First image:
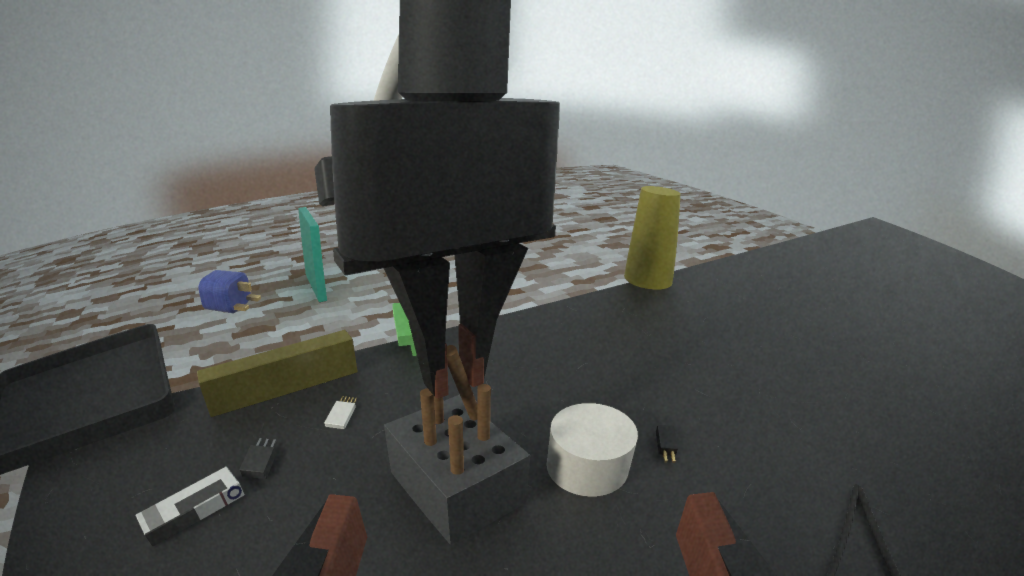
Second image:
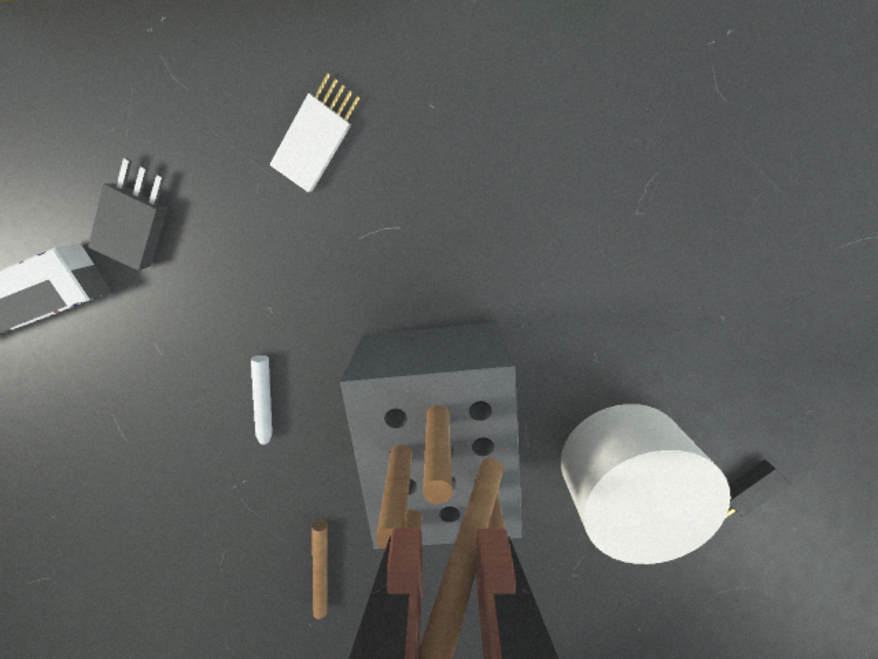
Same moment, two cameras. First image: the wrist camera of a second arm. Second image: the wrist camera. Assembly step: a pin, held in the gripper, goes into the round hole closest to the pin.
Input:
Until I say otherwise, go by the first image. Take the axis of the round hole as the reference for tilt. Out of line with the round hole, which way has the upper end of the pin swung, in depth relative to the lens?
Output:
Toward the lens
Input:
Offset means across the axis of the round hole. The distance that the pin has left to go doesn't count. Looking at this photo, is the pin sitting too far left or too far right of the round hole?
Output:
It's sitting too far right.
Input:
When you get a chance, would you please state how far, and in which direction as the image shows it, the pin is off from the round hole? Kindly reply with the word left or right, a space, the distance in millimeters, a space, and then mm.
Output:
right 2.6 mm
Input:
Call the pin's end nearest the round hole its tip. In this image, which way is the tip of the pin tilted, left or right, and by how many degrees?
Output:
Right, 12 degrees
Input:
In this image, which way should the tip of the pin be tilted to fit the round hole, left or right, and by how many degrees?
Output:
Left, 12 degrees
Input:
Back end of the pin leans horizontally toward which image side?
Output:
Left
